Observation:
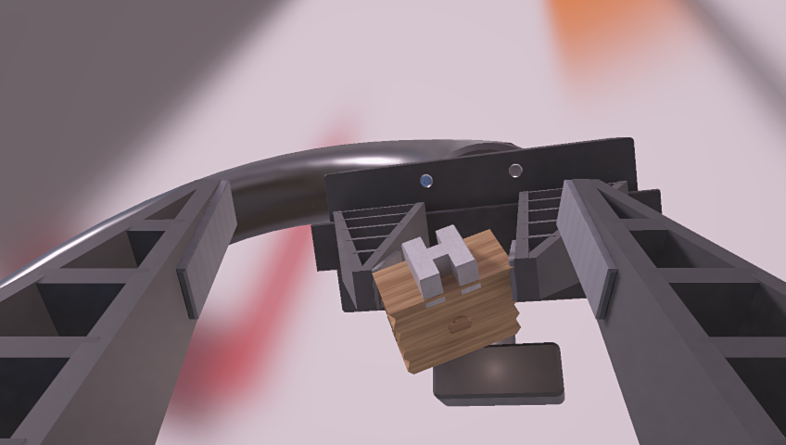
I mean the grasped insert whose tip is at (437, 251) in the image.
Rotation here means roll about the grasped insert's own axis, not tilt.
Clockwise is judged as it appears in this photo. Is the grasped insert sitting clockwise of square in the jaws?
no
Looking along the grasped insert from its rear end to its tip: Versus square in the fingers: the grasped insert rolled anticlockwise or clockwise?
clockwise
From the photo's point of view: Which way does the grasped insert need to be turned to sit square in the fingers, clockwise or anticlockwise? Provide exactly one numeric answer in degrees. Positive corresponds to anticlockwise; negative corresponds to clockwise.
-24.1
